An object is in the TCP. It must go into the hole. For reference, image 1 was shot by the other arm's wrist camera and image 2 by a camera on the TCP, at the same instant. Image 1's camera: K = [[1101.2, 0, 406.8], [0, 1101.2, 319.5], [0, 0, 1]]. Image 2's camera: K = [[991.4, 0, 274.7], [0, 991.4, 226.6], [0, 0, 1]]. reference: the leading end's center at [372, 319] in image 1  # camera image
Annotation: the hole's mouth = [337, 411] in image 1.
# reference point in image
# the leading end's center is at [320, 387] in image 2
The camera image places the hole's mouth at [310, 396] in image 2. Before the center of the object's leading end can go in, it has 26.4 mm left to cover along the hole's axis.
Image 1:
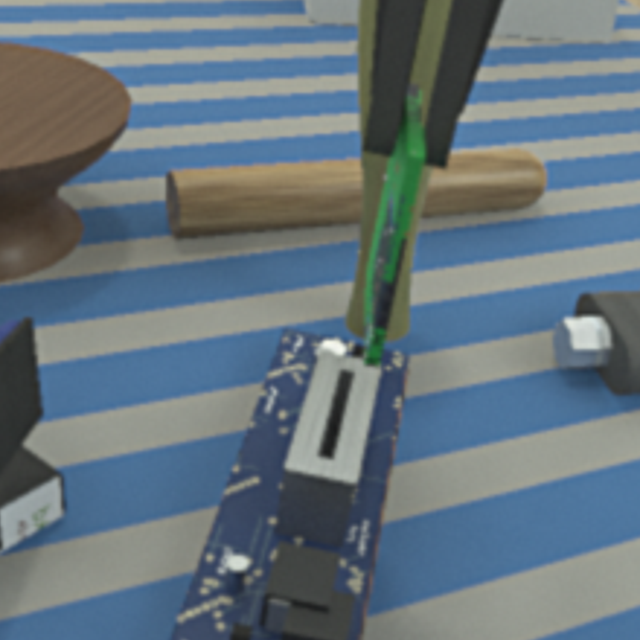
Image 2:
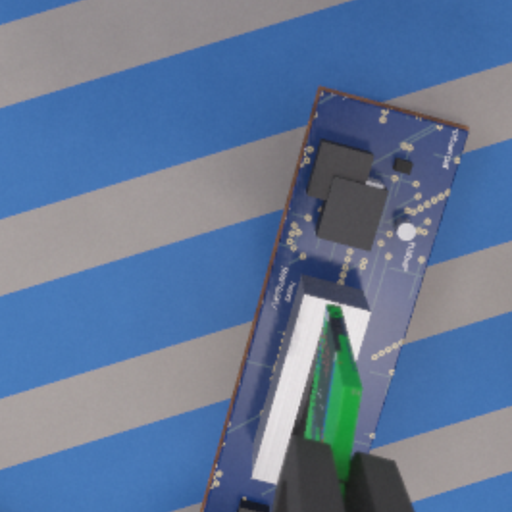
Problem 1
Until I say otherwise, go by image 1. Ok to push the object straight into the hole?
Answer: Not yet. Twist the object 7.0° clockwise, as seen from its tail end. Shift the object 2.5 mm left and 11.2 mm farther from the camera. Then push it straight in.
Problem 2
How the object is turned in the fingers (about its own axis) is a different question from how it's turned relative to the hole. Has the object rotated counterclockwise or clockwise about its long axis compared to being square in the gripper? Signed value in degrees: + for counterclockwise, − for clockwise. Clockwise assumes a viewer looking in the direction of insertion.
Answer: 7.0
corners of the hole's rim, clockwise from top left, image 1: [340, 368], [355, 371], [333, 460], [316, 456]
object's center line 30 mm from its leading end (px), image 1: [411, 130]
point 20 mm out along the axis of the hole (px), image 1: [356, 312]
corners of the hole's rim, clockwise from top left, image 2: [322, 325], [338, 329], [298, 465], [282, 461]
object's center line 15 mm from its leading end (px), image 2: [326, 430]
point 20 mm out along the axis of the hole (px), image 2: [315, 446]
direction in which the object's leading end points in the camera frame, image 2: [0.00, -0.20, 0.98]
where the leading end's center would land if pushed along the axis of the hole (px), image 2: [312, 330]
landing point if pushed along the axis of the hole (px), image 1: [343, 457]
